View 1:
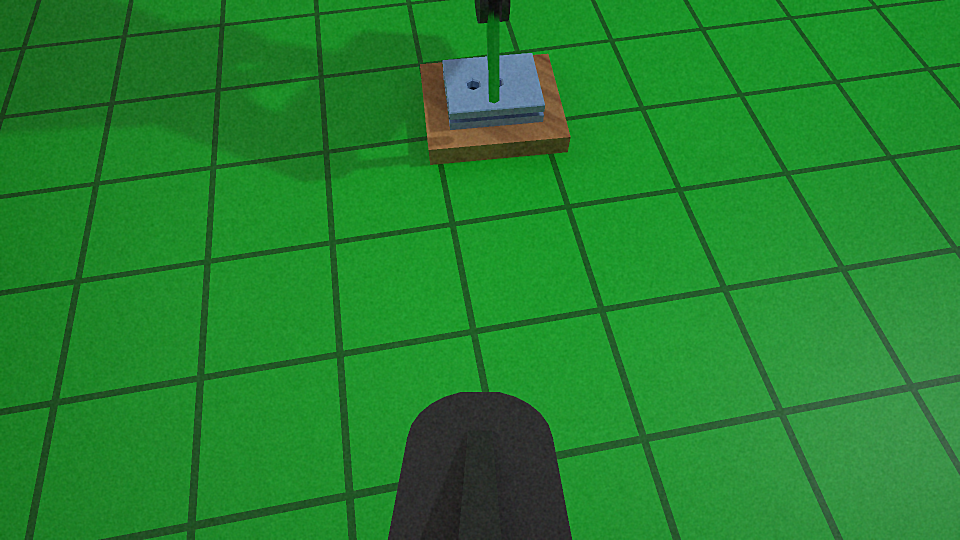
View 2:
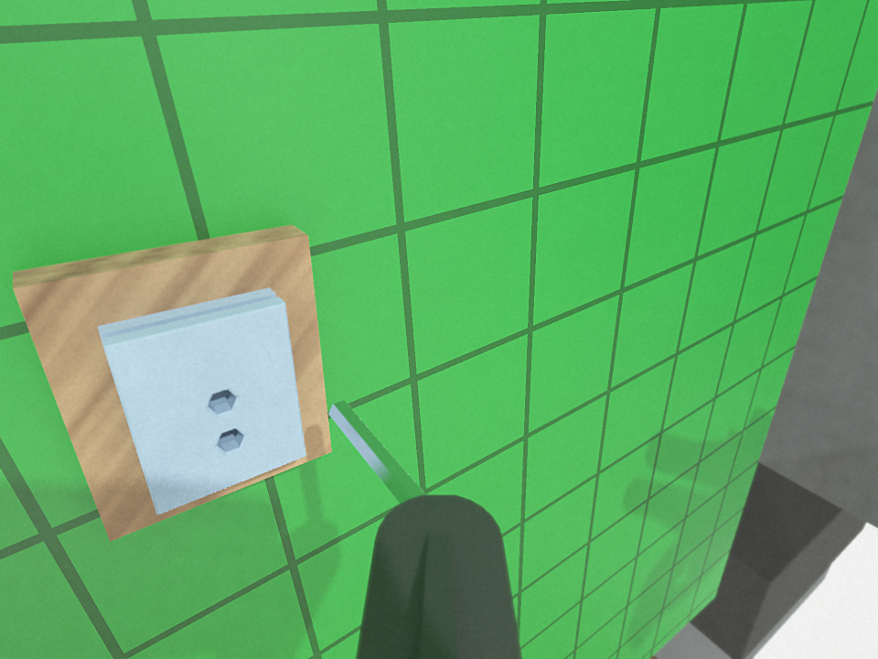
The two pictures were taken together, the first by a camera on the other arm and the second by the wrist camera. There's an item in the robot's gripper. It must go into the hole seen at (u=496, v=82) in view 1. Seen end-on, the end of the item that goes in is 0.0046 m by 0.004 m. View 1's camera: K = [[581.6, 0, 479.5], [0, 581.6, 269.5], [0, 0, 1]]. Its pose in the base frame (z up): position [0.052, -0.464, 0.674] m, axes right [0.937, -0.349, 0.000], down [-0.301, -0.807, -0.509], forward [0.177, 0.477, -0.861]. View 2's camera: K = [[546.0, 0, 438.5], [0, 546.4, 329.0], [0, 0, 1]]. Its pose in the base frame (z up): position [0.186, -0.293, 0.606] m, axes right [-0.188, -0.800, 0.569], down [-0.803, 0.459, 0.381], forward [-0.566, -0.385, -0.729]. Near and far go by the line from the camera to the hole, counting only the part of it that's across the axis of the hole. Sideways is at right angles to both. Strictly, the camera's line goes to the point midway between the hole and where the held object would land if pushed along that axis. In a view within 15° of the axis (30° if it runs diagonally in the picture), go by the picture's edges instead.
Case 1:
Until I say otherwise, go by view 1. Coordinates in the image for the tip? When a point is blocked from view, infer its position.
(493, 99)

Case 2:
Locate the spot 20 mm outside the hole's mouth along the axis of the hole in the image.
(497, 40)

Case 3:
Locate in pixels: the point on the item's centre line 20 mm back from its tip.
(493, 55)

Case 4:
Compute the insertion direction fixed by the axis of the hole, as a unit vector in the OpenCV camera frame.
[0.00, 0.51, 0.86]

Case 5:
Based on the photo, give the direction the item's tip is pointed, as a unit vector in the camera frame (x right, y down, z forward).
[0.03, 0.51, 0.86]

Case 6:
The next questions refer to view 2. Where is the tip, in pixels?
(338, 409)

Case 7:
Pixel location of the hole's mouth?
(223, 403)

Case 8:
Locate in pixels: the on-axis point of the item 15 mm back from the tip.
(373, 451)

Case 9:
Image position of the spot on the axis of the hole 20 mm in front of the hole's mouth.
(256, 460)

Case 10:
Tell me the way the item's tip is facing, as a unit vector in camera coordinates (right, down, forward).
[-0.56, -0.41, 0.72]

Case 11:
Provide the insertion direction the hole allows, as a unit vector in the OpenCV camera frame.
[-0.57, -0.38, 0.73]

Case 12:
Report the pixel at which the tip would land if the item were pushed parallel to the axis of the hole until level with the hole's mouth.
(319, 387)

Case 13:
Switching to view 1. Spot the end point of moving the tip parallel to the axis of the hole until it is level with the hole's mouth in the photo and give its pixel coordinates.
(493, 118)

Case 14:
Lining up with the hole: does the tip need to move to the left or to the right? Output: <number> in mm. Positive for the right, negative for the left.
0.7

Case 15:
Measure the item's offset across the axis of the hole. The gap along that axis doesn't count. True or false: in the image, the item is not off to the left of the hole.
False

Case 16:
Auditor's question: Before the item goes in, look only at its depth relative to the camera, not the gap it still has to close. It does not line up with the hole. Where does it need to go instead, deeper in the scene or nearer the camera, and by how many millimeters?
Deeper in the scene, 20.0 mm

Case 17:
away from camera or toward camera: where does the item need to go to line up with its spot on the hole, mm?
away from camera, 20.0 mm

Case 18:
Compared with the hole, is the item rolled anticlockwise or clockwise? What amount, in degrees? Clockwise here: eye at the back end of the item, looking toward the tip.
0 degrees

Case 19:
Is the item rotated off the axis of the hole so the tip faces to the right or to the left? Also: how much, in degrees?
2 degrees right

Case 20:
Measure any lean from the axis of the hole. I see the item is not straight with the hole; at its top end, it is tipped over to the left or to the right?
It is tipped to the left.
